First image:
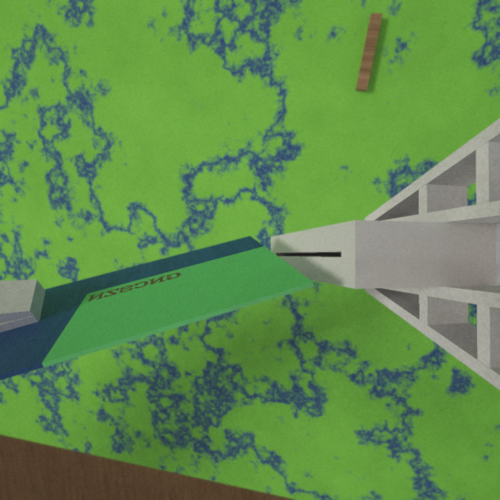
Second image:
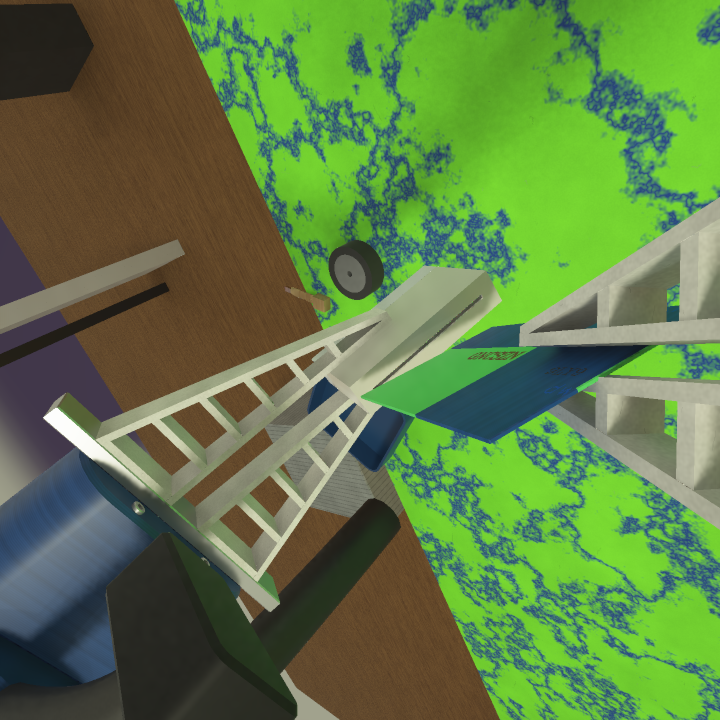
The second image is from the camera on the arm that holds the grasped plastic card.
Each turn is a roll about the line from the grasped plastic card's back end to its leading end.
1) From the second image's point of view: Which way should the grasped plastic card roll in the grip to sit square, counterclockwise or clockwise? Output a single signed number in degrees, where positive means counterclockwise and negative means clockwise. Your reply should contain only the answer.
-27
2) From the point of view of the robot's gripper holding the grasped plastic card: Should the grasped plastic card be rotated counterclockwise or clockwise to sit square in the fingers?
Clockwise
